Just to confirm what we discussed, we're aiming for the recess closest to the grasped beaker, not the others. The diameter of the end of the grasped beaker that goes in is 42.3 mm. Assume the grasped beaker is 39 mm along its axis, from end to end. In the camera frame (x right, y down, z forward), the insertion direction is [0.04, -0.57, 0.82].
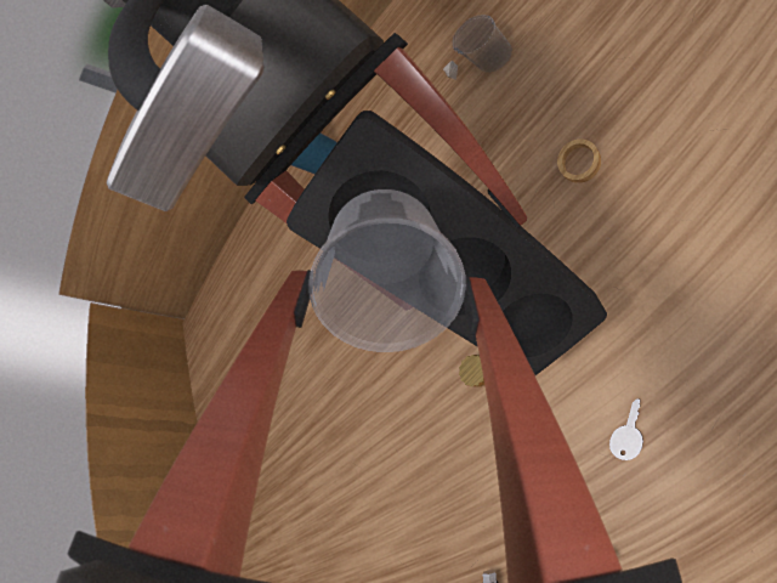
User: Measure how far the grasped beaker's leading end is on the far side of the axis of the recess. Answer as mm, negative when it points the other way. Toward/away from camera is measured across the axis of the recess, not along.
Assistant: -2
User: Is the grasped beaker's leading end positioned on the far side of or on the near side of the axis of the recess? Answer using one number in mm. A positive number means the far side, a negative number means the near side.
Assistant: -2
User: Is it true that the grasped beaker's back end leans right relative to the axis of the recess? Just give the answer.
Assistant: Yes
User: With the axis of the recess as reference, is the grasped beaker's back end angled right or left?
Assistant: Right
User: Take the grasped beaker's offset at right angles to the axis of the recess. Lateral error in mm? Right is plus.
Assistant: 3 mm
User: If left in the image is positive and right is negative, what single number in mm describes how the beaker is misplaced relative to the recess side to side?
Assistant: -3 mm
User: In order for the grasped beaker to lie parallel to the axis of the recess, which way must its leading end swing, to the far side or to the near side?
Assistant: Near side
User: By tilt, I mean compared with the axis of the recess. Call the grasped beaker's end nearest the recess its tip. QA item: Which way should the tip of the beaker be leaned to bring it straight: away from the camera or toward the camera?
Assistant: The tip should be leaned 4.1° toward the camera.
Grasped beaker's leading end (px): (383, 239)
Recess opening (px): (379, 219)
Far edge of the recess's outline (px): (376, 262)
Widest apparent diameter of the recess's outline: 102 px
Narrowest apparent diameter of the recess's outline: 91 px
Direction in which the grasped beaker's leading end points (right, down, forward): [-0.03, -0.51, 0.86]
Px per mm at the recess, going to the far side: 2.0
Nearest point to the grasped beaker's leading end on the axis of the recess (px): (377, 244)
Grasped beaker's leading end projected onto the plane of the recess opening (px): (385, 215)
